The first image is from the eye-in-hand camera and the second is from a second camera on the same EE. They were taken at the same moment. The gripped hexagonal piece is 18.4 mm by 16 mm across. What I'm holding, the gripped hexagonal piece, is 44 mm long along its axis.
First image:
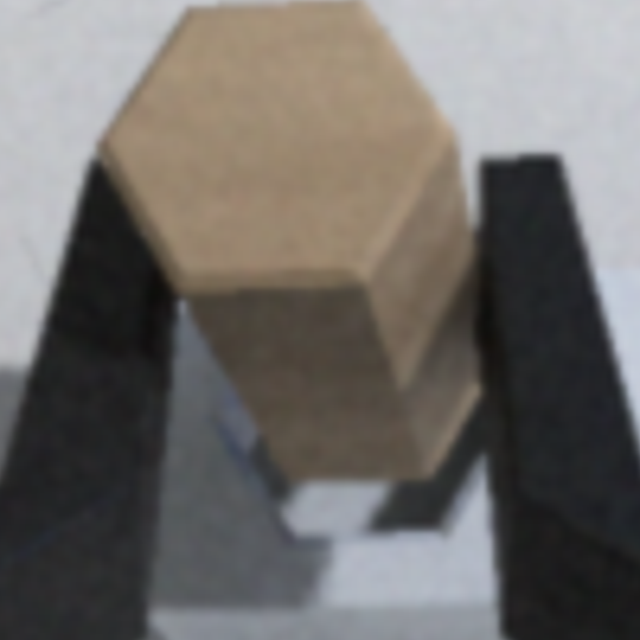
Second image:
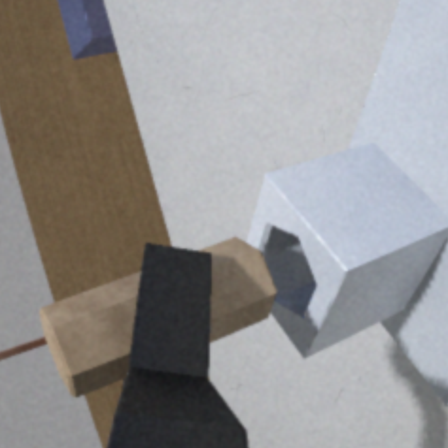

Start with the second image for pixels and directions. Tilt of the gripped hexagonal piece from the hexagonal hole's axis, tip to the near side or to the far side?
near side

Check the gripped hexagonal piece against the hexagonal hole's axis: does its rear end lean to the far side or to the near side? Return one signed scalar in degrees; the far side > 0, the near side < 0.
4

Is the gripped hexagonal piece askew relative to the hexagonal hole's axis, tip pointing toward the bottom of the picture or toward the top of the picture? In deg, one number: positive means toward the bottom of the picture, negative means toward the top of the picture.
-1

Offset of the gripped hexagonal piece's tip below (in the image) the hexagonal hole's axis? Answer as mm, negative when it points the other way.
-1.1

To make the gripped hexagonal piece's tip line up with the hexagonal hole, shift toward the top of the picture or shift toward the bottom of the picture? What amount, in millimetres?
down, 1.1 mm

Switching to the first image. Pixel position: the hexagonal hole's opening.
(364, 417)

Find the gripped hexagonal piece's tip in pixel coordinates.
(360, 375)

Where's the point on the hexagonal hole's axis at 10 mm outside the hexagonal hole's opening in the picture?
(359, 381)

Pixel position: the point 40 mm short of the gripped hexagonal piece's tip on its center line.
(282, 166)

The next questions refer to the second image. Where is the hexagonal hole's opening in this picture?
(285, 270)

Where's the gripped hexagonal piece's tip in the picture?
(255, 276)

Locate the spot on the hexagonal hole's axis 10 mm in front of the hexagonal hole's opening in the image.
(246, 285)

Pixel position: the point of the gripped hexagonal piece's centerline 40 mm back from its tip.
(75, 346)

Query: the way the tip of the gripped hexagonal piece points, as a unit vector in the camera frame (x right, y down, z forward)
[0.89, -0.32, 0.34]

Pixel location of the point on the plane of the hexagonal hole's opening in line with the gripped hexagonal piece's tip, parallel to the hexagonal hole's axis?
(281, 265)

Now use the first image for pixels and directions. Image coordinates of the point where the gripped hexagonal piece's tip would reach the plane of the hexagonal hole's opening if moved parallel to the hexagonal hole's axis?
(364, 400)
